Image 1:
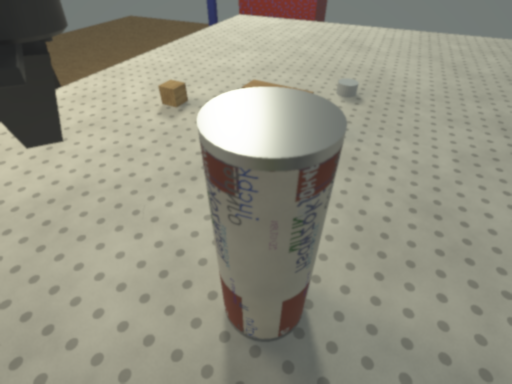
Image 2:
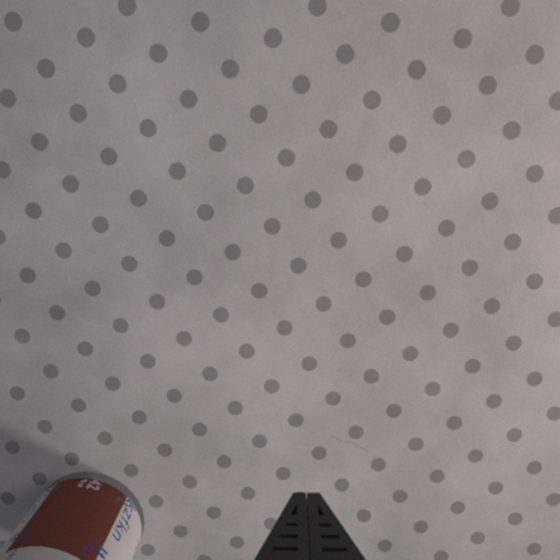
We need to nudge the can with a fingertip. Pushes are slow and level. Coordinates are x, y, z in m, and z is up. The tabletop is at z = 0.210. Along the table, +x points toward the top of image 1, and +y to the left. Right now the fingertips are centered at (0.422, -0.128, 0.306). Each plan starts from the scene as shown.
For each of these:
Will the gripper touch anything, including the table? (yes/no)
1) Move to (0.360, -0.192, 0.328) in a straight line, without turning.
no
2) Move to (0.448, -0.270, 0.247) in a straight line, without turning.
yes
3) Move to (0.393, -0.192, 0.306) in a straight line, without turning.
no
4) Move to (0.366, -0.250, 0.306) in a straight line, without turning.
yes
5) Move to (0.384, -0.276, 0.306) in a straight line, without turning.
yes
